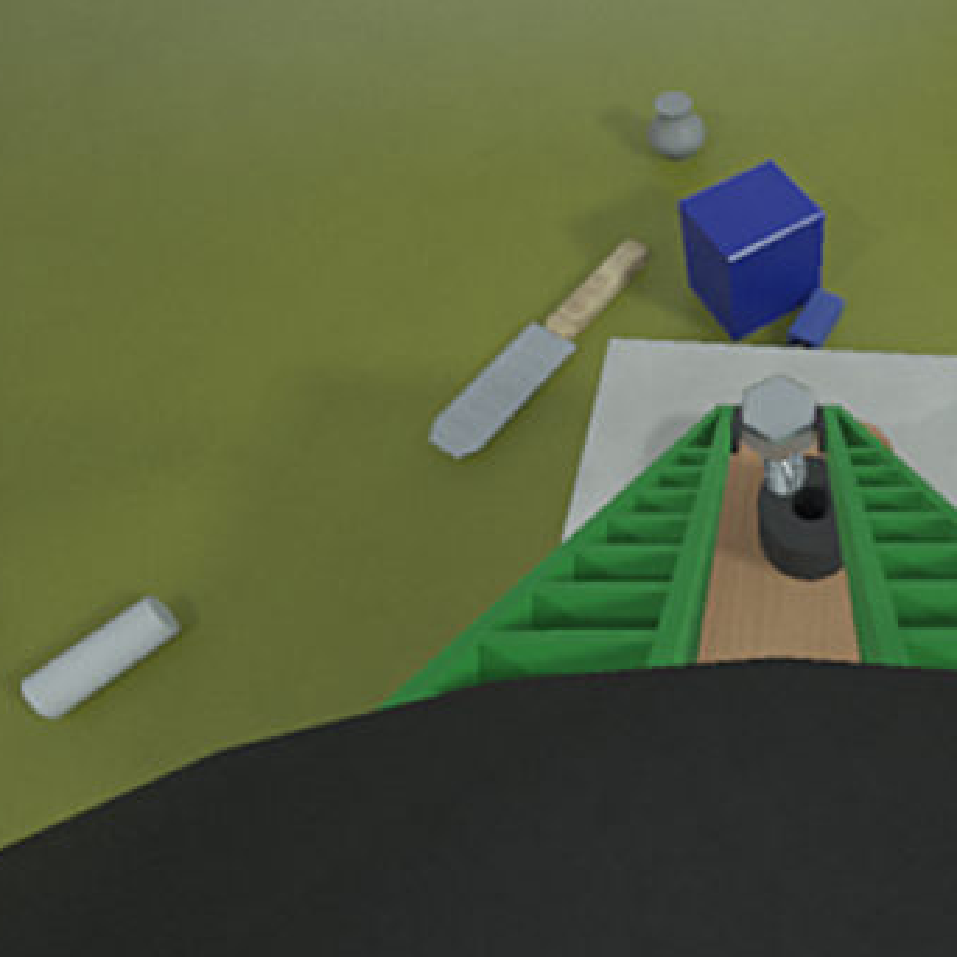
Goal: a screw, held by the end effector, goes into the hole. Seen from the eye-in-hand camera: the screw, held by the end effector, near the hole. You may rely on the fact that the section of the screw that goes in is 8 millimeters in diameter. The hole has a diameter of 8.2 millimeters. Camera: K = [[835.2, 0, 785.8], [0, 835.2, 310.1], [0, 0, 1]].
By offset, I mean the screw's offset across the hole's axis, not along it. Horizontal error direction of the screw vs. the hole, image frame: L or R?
L

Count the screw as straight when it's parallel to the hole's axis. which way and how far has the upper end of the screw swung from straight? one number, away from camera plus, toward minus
-3°

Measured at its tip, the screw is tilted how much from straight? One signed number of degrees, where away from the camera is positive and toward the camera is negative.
+3°

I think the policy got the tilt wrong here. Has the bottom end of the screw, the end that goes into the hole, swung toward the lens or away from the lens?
away

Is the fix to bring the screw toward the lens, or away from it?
Away from the lens, 2 mm.

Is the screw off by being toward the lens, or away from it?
Toward the lens, 2 mm.

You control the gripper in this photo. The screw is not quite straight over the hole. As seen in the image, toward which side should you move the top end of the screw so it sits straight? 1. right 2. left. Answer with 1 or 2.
1
